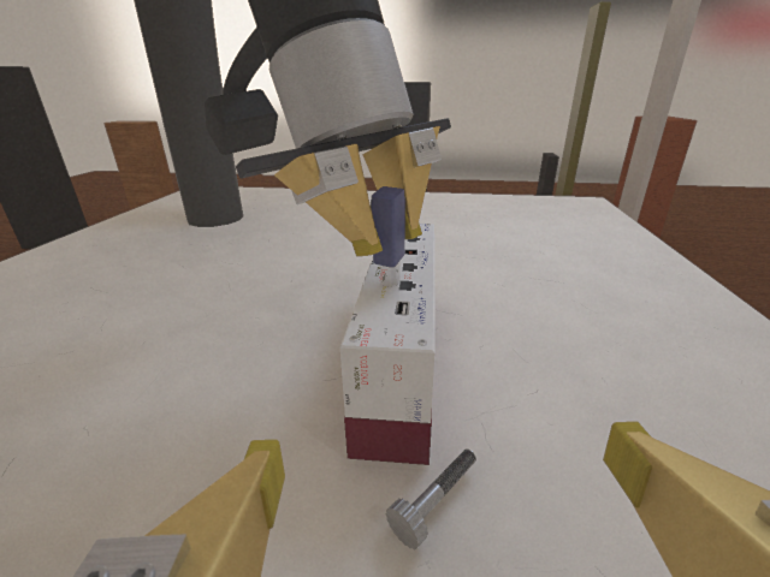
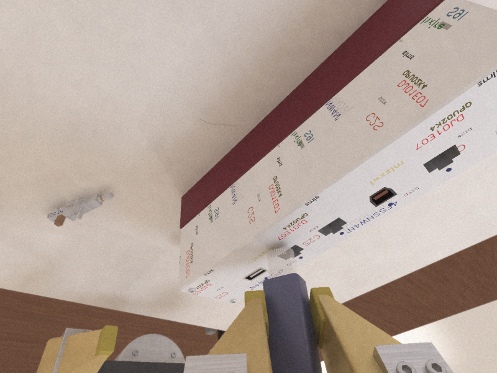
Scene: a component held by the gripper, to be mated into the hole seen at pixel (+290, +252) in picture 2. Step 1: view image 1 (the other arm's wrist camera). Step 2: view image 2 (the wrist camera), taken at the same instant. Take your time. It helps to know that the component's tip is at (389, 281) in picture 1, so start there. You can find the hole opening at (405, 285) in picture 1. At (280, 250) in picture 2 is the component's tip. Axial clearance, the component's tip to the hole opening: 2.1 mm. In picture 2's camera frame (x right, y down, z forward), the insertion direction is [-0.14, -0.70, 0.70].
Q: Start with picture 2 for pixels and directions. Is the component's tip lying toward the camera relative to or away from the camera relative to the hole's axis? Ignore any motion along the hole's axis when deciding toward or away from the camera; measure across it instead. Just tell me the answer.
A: Toward
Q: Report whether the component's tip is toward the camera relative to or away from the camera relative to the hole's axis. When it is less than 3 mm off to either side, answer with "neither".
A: Toward
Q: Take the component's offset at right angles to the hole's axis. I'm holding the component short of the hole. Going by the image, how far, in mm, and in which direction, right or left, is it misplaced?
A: 5 mm, left
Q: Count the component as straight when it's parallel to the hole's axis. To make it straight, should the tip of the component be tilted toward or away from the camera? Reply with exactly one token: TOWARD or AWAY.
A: AWAY
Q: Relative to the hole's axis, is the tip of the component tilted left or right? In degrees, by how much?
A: 6° right
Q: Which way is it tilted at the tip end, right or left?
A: right
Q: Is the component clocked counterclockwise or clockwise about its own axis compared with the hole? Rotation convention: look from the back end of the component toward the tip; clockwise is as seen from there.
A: Clockwise
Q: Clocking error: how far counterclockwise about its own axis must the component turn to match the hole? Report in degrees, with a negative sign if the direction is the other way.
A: 17
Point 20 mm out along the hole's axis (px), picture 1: (406, 253)
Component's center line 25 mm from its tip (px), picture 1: (388, 243)
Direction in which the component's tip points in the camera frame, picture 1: [0.01, 0.83, 0.56]
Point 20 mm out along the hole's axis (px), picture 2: (301, 290)
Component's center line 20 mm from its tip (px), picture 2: (285, 291)
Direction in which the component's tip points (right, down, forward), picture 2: [-0.05, -0.76, 0.64]
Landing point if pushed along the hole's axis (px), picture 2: (279, 246)
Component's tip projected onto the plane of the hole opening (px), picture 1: (389, 284)
